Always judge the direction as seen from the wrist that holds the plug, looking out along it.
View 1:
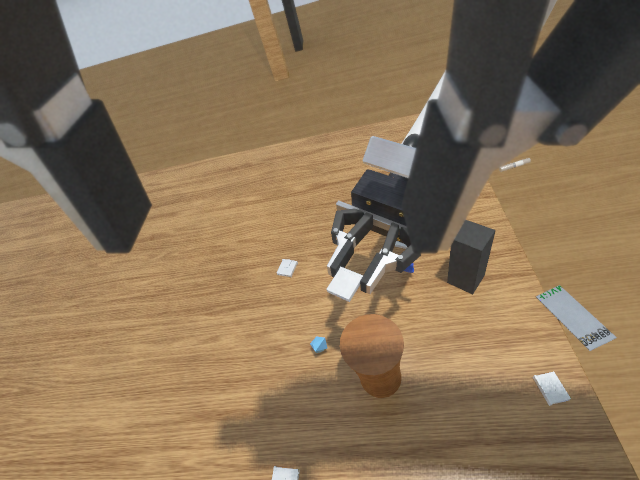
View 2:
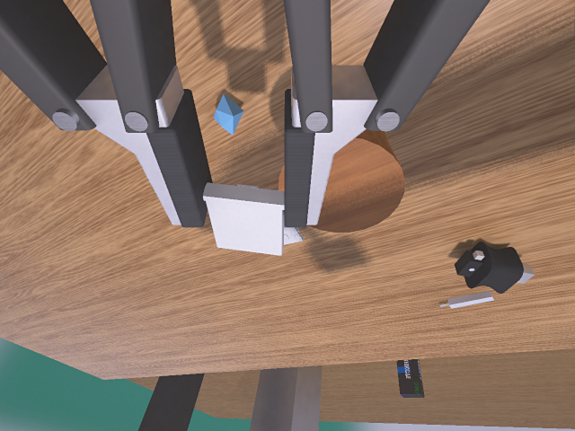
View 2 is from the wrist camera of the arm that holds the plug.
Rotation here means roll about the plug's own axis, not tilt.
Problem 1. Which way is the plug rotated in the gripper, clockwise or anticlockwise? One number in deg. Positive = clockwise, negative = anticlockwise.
+9
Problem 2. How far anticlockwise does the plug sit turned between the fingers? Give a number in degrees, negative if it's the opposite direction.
-9
